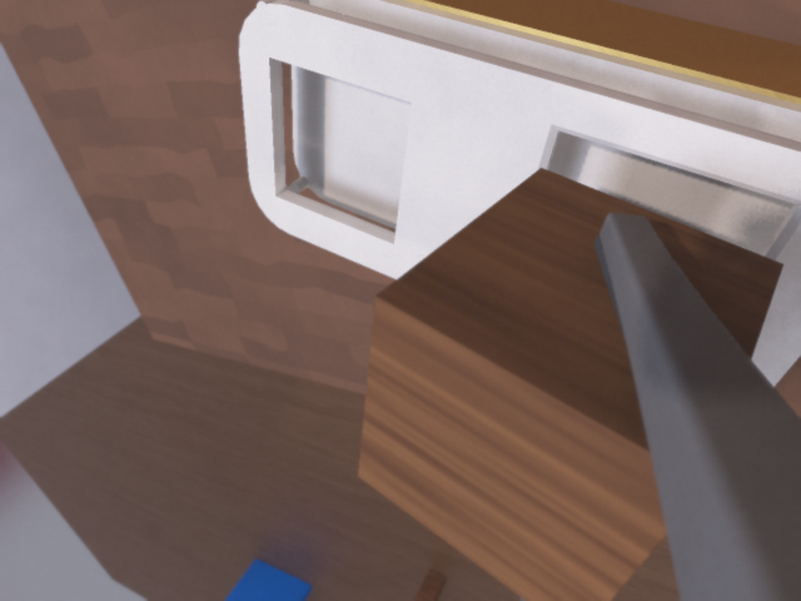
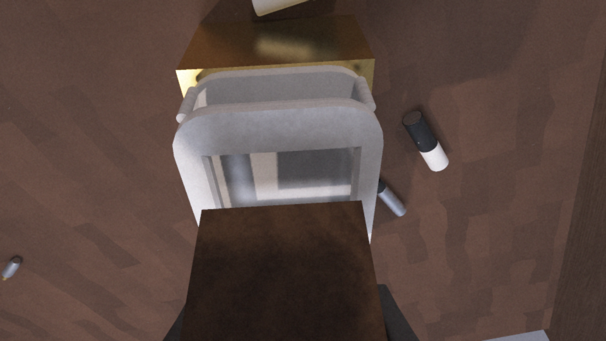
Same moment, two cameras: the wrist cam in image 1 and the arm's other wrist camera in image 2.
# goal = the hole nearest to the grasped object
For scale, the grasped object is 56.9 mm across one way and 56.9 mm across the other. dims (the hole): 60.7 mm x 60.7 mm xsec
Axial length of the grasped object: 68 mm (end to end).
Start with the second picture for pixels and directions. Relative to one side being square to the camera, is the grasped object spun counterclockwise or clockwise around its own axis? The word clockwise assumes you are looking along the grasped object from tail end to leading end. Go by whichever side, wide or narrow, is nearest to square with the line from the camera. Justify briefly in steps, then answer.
Across its leading end, its midline runs from (219, 248) to (355, 240)
Square to the camera, that would run from (218, 245) to (355, 242)
So it's rolled about 4° counterclockwise
=> counterclockwise

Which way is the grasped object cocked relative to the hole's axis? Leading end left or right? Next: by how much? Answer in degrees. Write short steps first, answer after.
Leading end at (287, 244)
30 mm back along its center line: (288, 318)
If it were straight, that would be at (288, 313)
The difference has a component of 0.0 px left
At about 2.81 px/mm, that's 0.0 / 2.81 = 0.0 mm
Its tail end leans asin(0.0 / 30) = 0° that way
=> 0°

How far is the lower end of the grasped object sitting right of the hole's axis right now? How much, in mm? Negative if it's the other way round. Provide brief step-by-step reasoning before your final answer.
Leading end at (287, 244), hole at (286, 206)
Gap along the axis ≈ 21.5 mm
Pushed straight in, it lands at (286, 206)
Its miss has a component of 0.0 px right
Scale that way ≈ 2.18 px/mm
Offset = 0.0 / 2.18 = 0.0 mm
=> 0.0

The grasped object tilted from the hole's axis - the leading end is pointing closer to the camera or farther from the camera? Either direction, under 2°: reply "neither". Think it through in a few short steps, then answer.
If it were straight, the grasped object would be seen about 52° from end-on
It's seen about 61° from end-on
Its tail end leans 61 - 52 = 9° farther from the camera, so its leading end points closer to the camera
=> closer
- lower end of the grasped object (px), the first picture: (610, 303)
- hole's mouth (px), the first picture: (626, 262)
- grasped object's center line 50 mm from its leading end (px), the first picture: (525, 421)
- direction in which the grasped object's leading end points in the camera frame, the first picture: [0.59, -0.48, 0.65]
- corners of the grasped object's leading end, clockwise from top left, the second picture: (201, 209), (361, 199), (351, 270), (232, 277)
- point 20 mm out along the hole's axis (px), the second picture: (287, 241)
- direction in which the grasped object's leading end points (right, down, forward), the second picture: [-0.03, -0.76, 0.65]
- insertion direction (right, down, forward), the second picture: [-0.03, -0.65, 0.76]
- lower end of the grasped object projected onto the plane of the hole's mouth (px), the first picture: (625, 262)
